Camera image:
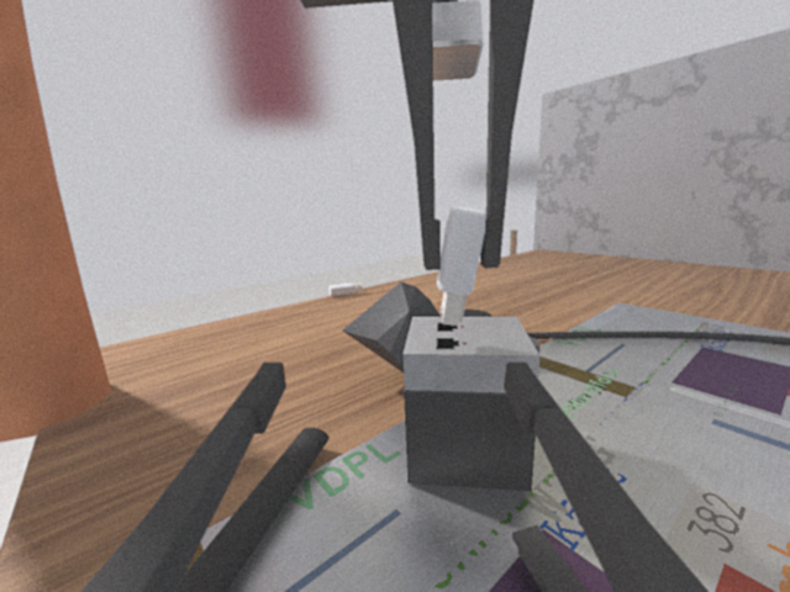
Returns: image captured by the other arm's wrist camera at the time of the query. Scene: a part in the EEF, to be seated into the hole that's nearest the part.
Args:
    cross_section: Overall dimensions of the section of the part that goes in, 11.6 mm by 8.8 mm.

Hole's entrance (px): [445, 343]
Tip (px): [448, 318]
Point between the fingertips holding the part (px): [460, 267]
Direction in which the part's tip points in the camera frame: [-0.09, 0.91, 0.41]
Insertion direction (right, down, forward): [0.05, 0.96, 0.27]
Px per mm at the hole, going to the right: 2.2
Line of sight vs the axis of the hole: 66.7 degrees
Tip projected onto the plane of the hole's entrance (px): [449, 346]
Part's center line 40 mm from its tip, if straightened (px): [448, 226]
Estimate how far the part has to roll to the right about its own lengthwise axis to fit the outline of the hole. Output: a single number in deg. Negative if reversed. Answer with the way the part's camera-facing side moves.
-4.9
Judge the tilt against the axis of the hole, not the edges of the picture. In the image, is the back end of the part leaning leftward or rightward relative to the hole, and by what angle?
Rightward, 9.0°
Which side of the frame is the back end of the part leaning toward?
Right
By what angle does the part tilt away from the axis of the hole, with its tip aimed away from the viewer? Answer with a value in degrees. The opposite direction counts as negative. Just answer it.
7.6
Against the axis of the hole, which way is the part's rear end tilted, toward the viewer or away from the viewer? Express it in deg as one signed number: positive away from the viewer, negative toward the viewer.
-7.6
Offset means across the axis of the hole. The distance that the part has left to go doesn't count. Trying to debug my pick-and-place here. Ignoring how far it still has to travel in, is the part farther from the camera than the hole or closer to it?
Closer
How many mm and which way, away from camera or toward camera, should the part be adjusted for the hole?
2.8 mm away from the camera.
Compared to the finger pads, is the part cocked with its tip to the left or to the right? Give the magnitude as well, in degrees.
Left, 8.2 degrees
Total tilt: 11.7 degrees
